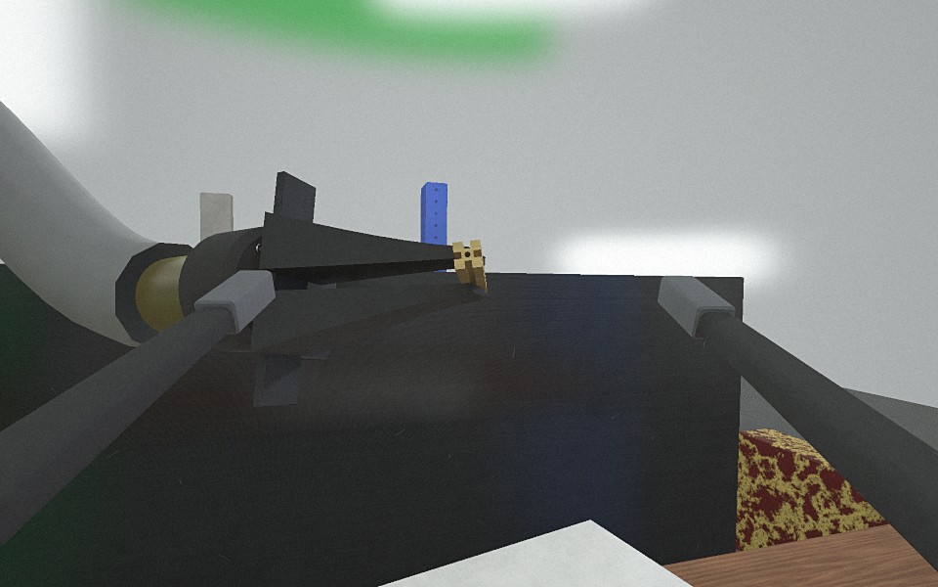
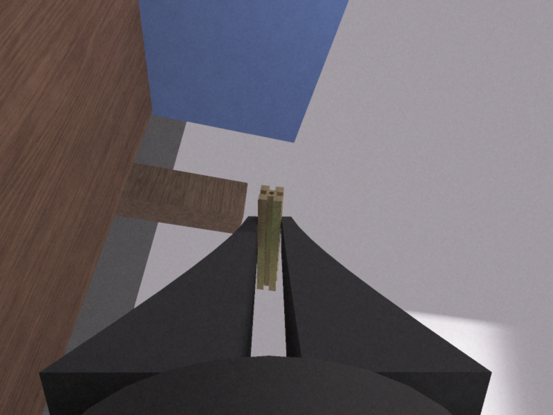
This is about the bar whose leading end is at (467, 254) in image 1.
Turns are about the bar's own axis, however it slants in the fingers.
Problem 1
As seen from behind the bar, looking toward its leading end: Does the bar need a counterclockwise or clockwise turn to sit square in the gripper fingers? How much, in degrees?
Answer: counterclockwise, 7 deg
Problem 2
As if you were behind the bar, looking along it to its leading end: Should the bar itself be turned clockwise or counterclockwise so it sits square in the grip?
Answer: counterclockwise
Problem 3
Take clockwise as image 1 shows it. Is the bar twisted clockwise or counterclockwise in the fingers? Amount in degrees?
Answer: counterclockwise, 7 deg
